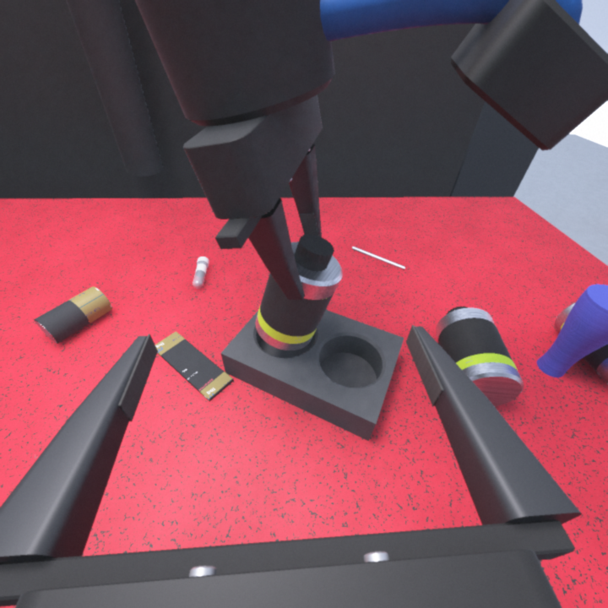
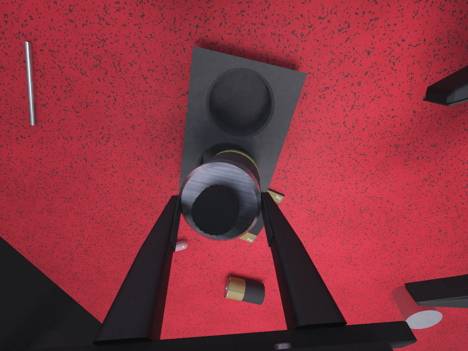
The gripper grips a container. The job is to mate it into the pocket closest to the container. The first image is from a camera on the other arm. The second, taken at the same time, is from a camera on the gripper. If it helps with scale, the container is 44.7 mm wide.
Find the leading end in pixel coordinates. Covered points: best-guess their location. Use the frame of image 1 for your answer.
[283, 328]
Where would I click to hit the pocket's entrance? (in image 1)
[285, 332]
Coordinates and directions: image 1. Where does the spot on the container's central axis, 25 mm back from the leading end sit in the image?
[292, 305]
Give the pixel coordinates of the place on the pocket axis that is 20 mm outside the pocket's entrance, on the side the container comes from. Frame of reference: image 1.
[285, 314]
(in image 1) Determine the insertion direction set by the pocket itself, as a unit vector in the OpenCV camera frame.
[-0.04, 0.73, 0.69]
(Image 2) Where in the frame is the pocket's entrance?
[226, 170]
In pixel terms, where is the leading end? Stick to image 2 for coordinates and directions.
[232, 176]
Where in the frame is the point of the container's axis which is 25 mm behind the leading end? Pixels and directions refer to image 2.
[228, 184]
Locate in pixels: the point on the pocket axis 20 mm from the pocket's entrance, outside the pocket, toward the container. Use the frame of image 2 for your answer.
[225, 182]
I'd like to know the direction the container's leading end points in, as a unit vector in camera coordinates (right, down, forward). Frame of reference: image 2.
[0.11, -0.23, 0.97]
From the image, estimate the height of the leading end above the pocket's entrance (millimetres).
10 mm
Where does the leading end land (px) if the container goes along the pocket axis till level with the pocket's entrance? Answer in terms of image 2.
[232, 170]
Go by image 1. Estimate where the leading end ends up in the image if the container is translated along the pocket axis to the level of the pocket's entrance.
[283, 337]
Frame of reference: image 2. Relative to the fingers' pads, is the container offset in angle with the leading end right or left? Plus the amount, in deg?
Right, 10.0°
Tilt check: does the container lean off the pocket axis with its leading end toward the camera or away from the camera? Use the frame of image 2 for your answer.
Away
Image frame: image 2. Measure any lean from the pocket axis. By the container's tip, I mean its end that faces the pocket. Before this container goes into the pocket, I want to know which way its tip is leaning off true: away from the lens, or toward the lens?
Away from the lens
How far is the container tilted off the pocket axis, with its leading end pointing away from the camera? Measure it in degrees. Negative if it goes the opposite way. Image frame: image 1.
-0.6
